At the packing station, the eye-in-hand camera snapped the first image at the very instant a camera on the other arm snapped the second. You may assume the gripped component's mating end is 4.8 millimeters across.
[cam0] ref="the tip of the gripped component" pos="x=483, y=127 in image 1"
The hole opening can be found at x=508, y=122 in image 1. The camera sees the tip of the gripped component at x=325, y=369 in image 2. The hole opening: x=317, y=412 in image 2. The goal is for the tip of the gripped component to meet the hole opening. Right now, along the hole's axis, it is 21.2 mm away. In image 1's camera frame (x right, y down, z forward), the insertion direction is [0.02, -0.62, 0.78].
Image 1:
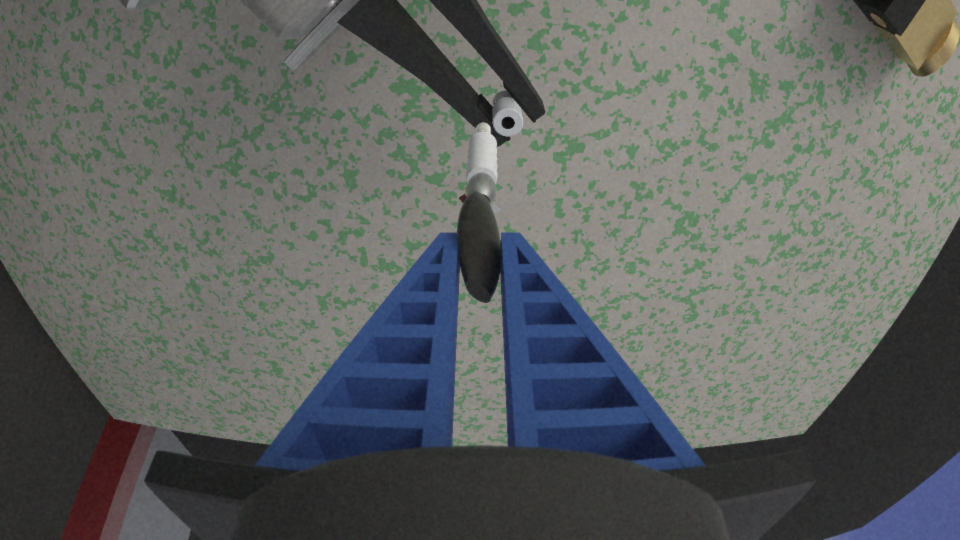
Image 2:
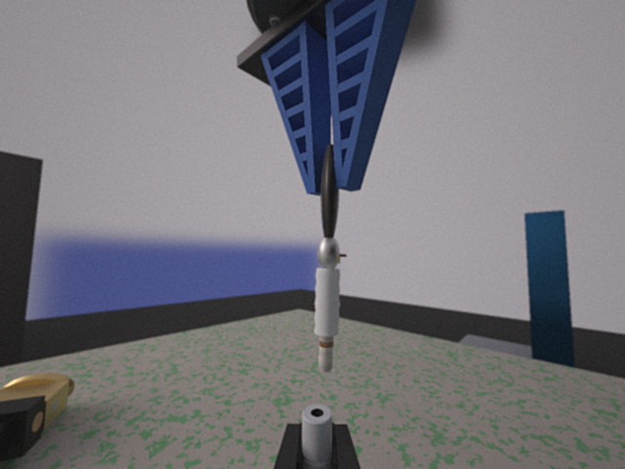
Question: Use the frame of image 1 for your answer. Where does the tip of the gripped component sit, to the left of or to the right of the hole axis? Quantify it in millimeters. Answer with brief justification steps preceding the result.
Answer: Tip at x=483, y=127, hole at x=508, y=122
Gap along the axis ≈ 21.2 mm
Pushed straight in, it lands at x=483, y=106
Its miss has a component of 23.5 px to the left
Scale that way ≈ 2.72 px/mm
Offset = 23.5 / 2.72 = 8.6 mm
=> 8.6 mm left

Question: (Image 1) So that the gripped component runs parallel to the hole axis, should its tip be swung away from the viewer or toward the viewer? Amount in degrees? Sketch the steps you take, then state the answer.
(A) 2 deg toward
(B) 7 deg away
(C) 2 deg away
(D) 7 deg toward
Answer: Tip at x=483, y=127
50 mm back along its center line: x=480, y=212
If it were straight, that would be at x=481, y=206
The difference has a component of 6.2 px away from the viewer
At about 3.56 px/mm, that's 6.2 / 3.56 = 1.7 mm
Its tail end leans asin(1.7 / 50) = 2° that way, so its tip points toward the viewer
=> C

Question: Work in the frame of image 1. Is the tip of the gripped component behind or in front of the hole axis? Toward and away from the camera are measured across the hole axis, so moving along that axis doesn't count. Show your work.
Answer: Image 1: tip at x=483, y=127, hole at x=508, y=122
Image 2: tip at x=325, y=369, hole at x=317, y=412
Let g be the gap along the axis, d the offset away from image 1's camera, and s the offset to the right in image 1
s ≈ -8.6 mm
In image 1 it looks 0.8 mm out along the axis: 0.36 g + 0.93 d + 0.06 s = 0.8
In image 2 it looks 12.1 mm out along the axis: 0.84 g + 0.43 d + 0.32 s = 12.1
Solving: g = 21.1 mm, d = -6.8 mm
=> In front

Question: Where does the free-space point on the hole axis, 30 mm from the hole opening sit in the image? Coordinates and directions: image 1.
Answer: x=511, y=157

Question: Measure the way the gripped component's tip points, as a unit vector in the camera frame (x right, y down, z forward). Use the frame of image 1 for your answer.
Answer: [0.02, -0.65, 0.76]

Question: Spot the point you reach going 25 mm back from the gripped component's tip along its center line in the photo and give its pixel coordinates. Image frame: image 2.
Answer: x=327, y=296

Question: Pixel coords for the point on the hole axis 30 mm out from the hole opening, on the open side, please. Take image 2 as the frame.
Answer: x=317, y=333

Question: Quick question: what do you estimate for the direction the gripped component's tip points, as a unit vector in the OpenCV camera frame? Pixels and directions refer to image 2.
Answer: [-0.03, 1.00, -0.06]

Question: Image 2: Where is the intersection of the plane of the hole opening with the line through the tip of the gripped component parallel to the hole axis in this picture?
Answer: x=325, y=433

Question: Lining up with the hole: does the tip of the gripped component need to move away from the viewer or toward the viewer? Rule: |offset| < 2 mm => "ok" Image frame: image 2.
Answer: Away

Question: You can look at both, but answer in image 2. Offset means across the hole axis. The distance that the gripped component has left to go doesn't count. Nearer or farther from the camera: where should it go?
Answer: farther
